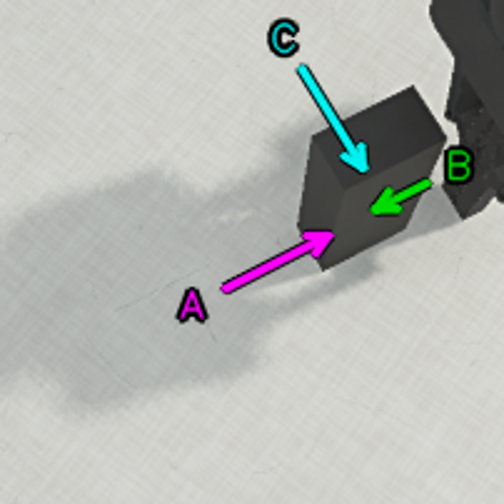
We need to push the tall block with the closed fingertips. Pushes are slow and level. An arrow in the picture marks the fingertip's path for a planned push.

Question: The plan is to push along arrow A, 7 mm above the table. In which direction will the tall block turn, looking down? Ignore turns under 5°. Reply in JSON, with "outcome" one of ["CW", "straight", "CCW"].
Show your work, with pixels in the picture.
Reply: The push goes from [225, 288] to [328, 235].
In the picture, it goes mostly right.
The center of mass is at [363, 187]. Projected to the push's height, it's at [352, 223].
The push's line passes through the center of mass.
Pushing right, through the center of mass, slides it with almost no turn.
Answer: {"outcome": "straight"}
